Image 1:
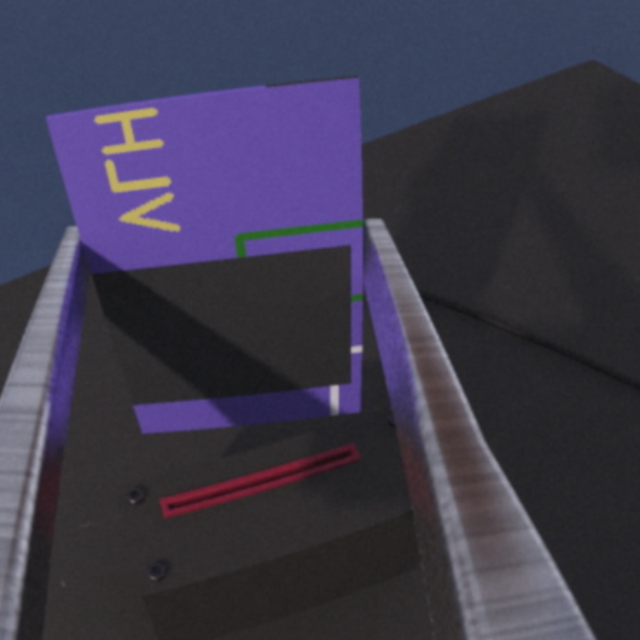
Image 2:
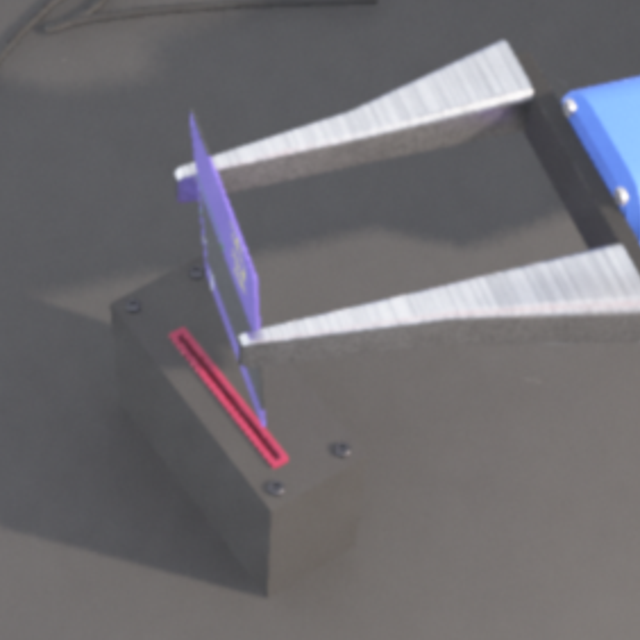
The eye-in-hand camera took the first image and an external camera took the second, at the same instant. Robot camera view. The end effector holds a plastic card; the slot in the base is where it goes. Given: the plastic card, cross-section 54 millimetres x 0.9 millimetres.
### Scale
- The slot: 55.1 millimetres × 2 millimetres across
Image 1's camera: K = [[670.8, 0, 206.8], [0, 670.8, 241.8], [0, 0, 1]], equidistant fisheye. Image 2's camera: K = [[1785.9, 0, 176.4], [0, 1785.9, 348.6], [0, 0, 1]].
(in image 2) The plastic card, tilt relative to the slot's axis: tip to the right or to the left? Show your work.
Tip at (235,348)
50 mm back along its center line: (228,263)
If it were straight, that would be at (236,244)
The difference has a component of 8.0 px to the left
At about 3.68 px/mm, that's 8.0 / 3.68 = 2.2 mm
Its rear end leans asin(2.2 / 50) = 3° that way, so its tip points to the right
So: Right
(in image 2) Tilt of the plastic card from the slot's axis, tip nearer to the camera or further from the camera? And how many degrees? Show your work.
If it were straight, the plastic card would be seen about 35° from end-on
It's seen about 28° from end-on
Its rear end leans 35 - 28 = 7° nearer to the camera, so its tip points further from the camera
So: Further, 7 deg
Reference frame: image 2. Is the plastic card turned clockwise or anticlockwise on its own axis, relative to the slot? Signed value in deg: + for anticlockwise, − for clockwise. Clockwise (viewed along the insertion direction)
-16
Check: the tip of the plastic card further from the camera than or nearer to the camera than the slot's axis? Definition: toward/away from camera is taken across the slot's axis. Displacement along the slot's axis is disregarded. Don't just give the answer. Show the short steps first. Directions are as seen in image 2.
Image 2: tip at (235,348), slot at (227,394)
Image 1: tip at (250,423), slot at (262,479)
Let g be the gap along the axis, d the offset away from image 2's camera, and s the offset to the right in image 2
s ≈ 2.2 mm
In image 2 it looks 13.7 mm out along the axis: 0.55 g + 0.84 d = 13.7
In image 1 it looks -3.7 mm across the axis (right is positive): 0.98 d - 0.21 s = -3.7
Solving: g = 30.0 mm, d = -3.3 mm
So: Nearer
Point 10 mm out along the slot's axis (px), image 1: (263,461)
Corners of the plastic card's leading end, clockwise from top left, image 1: (148,430), (353,410), (354,413), (148,433)
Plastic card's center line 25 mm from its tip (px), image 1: (239,352)
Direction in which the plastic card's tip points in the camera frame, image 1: [0.14, 0.81, 0.57]
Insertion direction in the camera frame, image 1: [0.04, 0.77, 0.64]
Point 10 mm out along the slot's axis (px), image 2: (227,377)
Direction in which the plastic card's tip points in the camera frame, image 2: [0.07, 0.46, 0.88]
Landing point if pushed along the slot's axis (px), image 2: (234,404)
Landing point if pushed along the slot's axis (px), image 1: (249,483)
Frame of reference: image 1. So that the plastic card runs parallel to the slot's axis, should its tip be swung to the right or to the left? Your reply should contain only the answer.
Left
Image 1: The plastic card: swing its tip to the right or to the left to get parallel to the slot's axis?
Left
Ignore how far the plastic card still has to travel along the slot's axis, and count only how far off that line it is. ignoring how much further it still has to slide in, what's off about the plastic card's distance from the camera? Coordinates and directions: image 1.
it's too close
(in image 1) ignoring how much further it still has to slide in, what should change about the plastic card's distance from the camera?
make it farther
